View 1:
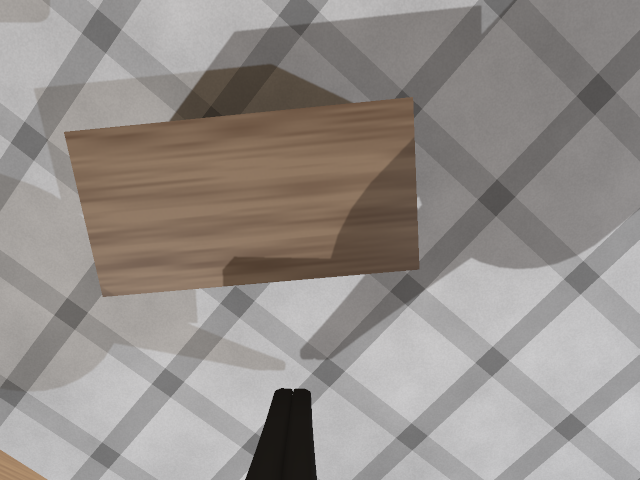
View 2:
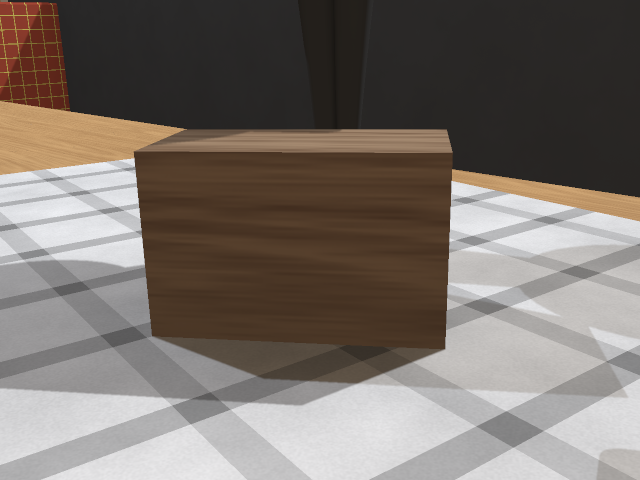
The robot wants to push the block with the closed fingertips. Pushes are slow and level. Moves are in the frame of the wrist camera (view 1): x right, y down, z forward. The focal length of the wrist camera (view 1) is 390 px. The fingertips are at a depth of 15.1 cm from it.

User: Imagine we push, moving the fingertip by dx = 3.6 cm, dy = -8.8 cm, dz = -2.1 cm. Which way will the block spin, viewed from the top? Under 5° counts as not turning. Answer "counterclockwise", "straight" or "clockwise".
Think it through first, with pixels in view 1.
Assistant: The push goes from [293, 392] to [396, 154].
In view 1, it goes mostly up.
The center of mass is at [264, 191]. Projected to the push's height, it's at [269, 187].
The push's line passes right of the center of mass.
Pushing up, right of the center of mass, turns it counterclockwise.
Answer: counterclockwise

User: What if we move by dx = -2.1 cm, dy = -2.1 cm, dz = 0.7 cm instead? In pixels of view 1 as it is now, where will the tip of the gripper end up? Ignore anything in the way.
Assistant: [242, 333]
